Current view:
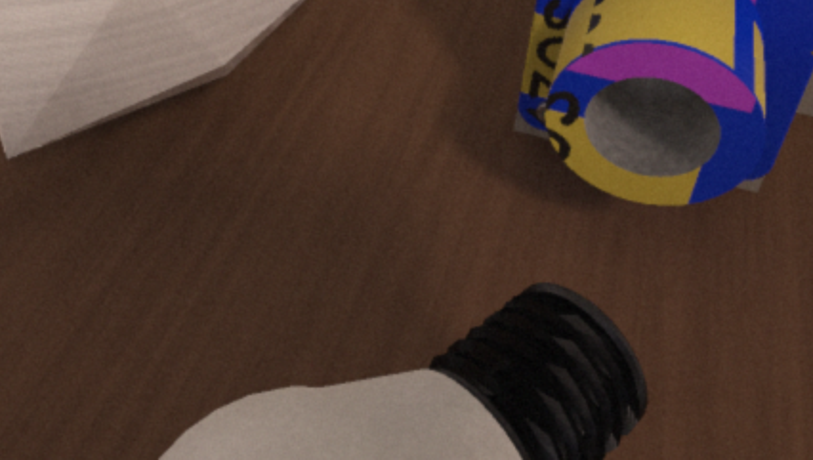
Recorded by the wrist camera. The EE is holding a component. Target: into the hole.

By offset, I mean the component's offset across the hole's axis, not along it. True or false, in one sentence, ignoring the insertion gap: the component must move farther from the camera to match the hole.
True, it must move farther from the camera.
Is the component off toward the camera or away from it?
toward
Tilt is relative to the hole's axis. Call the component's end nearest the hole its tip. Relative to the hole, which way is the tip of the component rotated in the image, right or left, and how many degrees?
Right, 30 degrees
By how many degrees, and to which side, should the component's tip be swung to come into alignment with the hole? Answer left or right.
30 degrees, left
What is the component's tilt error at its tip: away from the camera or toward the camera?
The tip is off by 4° away from the camera.
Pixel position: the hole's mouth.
(650,128)
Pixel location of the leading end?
(581,351)
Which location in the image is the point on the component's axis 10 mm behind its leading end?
(517,408)
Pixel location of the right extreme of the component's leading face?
(645,400)
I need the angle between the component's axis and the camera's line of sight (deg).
56 degrees
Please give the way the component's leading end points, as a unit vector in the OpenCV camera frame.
[0.77, -0.34, 0.54]
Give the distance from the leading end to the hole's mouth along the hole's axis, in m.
0.040 m
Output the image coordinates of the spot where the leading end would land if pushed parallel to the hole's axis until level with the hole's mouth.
(621,108)
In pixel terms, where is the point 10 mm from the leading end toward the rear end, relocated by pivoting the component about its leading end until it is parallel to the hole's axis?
(566,439)
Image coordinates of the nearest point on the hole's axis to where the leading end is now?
(619,378)
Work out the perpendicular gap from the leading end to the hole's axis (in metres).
0.005 m
